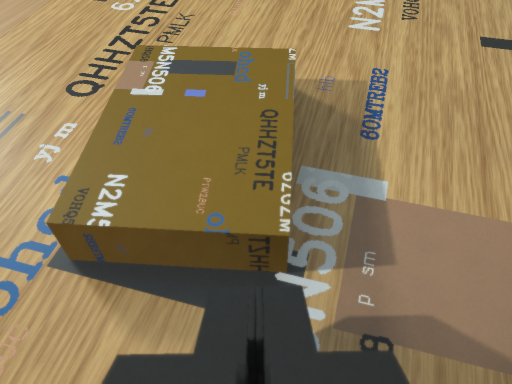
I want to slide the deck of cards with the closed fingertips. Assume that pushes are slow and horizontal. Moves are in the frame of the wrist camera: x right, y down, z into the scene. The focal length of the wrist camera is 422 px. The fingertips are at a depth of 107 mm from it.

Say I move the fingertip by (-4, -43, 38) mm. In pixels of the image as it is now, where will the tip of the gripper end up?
(246, 163)

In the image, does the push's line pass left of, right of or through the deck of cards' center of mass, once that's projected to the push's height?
Right of it

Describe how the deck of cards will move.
It slides, and turns counterclockwise by about 10° (seen from above).

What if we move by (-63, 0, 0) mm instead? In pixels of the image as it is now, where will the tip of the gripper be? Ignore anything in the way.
(7, 324)

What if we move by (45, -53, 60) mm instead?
(370, 142)
